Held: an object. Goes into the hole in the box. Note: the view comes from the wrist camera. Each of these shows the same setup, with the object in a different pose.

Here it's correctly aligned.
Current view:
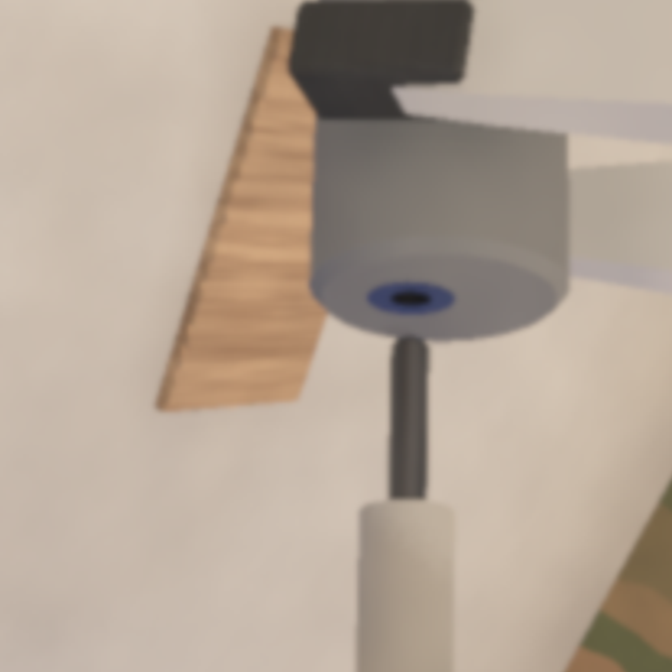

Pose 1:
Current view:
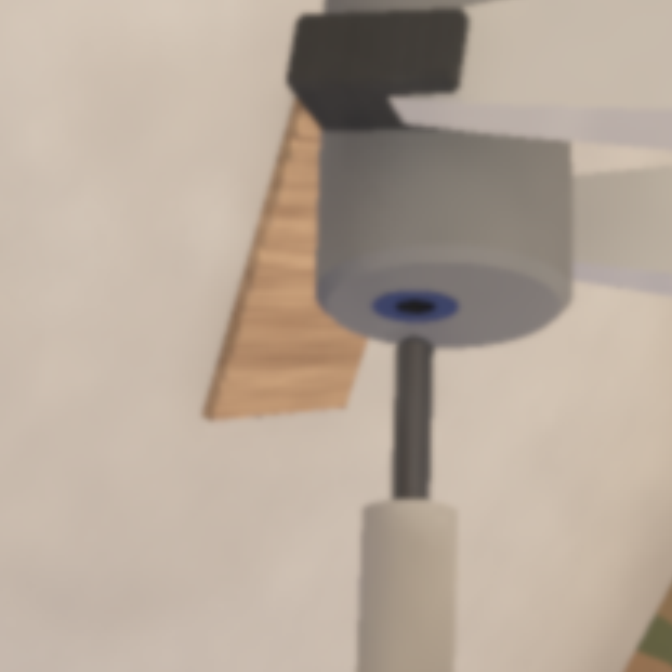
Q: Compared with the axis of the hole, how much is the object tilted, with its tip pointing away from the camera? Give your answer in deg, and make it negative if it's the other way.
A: 0

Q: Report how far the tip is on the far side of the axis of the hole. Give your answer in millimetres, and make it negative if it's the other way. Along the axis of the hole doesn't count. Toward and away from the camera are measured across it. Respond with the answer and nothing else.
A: -1.3

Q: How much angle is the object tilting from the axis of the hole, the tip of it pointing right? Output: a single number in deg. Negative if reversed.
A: 1

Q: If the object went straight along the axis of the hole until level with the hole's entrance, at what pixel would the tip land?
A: (415, 301)
